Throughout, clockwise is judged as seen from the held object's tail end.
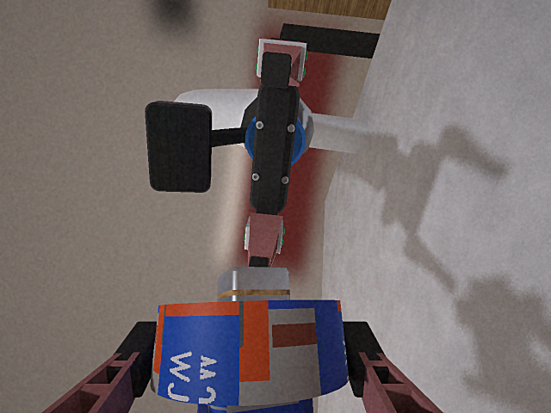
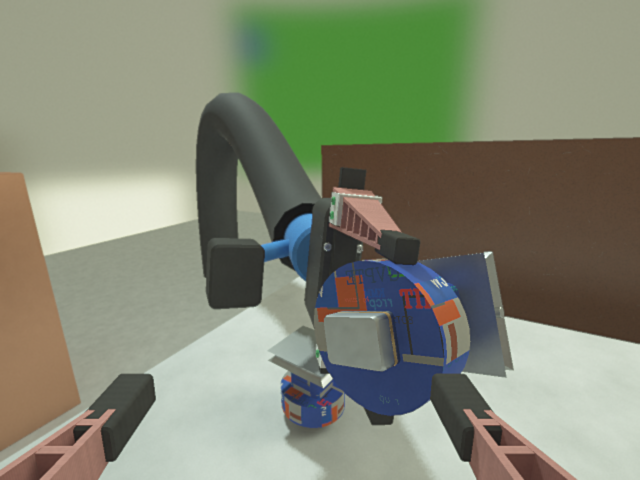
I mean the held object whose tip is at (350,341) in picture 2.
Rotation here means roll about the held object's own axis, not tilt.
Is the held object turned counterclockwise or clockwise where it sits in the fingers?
Clockwise
